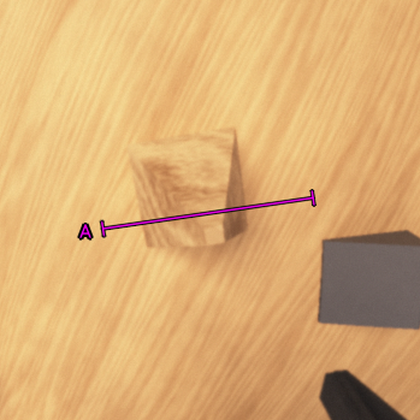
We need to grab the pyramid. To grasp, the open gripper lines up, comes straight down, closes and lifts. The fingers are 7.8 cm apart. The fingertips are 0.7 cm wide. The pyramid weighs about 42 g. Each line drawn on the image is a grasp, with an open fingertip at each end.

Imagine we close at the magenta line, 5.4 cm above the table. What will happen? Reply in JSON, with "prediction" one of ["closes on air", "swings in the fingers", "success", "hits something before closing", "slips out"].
{"prediction": "success"}
